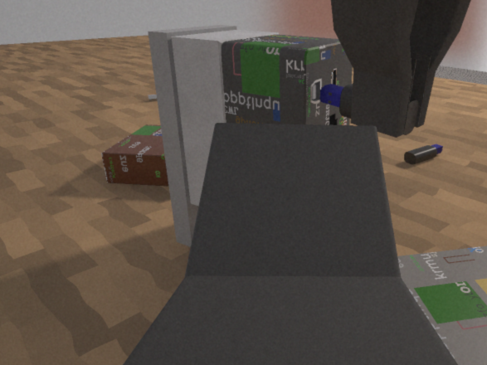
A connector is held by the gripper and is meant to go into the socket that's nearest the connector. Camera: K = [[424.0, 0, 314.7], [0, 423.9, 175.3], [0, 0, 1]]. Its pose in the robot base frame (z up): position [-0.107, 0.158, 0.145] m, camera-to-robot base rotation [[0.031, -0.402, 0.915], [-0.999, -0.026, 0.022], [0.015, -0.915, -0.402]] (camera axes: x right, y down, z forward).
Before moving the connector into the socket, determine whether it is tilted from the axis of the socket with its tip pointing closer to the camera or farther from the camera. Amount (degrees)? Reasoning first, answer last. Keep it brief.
Tip at [324, 93]
30 mm back along its center line: [382, 110]
If it were straight, that would be at [389, 102]
The difference has a component of 3.8 px closer to the camera
At about 0.78 px/mm, that's 3.8 / 0.78 = 4.9 mm
Its back end leans asin(4.9 / 30) = 9° that way, so its tip points farther from the camera
So: 9° farther
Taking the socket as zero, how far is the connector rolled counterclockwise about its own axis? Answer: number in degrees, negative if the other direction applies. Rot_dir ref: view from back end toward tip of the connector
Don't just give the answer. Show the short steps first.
Across its tip, its midline runs from [324, 102] to [325, 84]
Matched to the socket, that would run from [324, 102] to [325, 84]
So it's rolled about 0°
So: 0
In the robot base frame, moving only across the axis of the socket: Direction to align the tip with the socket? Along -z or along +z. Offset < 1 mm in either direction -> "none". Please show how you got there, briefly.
Move down in the image ≈ -0.2 mm, along [-0.22, 0.11, -0.97]
Move farther from the camera ≈ -0.6 mm, along [0.86, -0.44, -0.25]
z: -0.2 × -0.97 + -0.6 × -0.25 = 0.3 mm
So: none
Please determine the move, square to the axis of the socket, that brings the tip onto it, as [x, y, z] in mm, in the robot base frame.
[-0.5, 0.2, 0.4]
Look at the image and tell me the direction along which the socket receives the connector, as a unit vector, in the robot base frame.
[0.46, 0.89, 0.00]
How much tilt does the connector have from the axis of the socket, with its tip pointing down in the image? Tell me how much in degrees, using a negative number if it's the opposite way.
-6
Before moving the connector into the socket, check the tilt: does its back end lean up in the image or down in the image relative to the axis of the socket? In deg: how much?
6° down
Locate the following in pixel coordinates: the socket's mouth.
[315, 91]
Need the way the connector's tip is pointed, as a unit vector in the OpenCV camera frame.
[-0.77, -0.33, 0.55]
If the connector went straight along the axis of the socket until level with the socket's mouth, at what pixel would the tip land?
[316, 92]
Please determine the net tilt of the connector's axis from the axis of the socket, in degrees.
11
